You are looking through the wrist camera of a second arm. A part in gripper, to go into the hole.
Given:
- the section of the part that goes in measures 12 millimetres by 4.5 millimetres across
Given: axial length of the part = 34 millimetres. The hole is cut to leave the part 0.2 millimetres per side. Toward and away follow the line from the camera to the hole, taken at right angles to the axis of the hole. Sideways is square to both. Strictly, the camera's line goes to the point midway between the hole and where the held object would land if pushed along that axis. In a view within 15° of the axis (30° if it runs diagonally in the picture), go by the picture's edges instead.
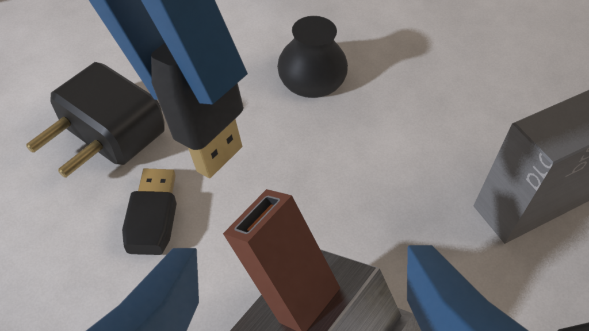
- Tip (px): (220, 159)
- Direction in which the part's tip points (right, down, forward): [0.11, 0.66, 0.75]
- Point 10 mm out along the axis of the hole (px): (240, 184)
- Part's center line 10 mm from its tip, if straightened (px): (200, 125)
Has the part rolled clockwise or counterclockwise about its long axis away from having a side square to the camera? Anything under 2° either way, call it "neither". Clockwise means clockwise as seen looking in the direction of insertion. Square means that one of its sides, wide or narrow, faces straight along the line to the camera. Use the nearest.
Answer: Counterclockwise
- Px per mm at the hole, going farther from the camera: 2.2
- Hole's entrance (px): (257, 214)
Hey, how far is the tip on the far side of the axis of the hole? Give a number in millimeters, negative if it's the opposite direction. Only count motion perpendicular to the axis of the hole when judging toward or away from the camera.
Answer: -0.4
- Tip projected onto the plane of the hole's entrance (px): (254, 217)
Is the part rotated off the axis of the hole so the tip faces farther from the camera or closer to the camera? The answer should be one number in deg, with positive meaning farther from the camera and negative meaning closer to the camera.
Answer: 20
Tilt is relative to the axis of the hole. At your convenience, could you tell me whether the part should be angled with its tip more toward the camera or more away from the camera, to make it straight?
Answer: Toward
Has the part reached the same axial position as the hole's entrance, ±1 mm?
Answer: No
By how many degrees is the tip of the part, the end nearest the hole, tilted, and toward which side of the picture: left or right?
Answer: 9° to the left
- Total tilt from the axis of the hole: 22°
